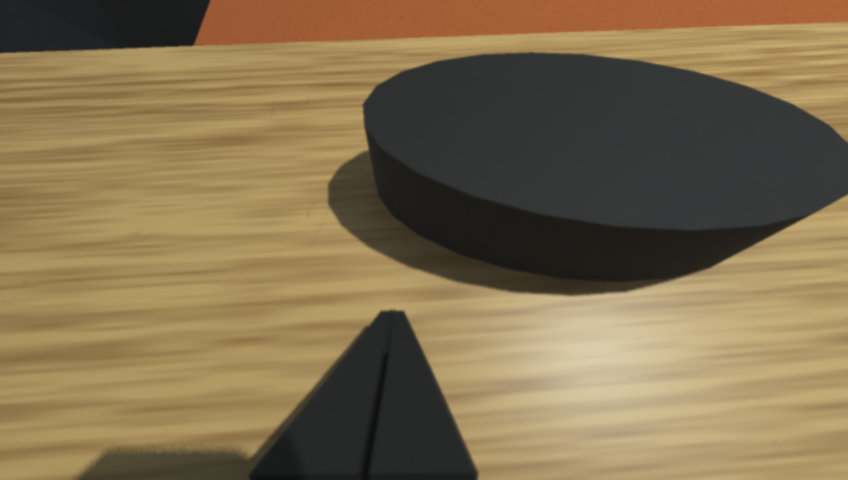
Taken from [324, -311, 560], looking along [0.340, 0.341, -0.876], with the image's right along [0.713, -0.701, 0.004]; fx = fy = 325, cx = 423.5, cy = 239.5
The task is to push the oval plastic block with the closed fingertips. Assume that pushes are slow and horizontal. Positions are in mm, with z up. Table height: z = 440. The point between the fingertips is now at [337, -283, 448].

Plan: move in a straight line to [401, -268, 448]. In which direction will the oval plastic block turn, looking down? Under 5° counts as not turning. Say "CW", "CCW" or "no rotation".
CW

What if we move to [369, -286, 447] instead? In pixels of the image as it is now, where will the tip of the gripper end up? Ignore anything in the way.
[462, 269]
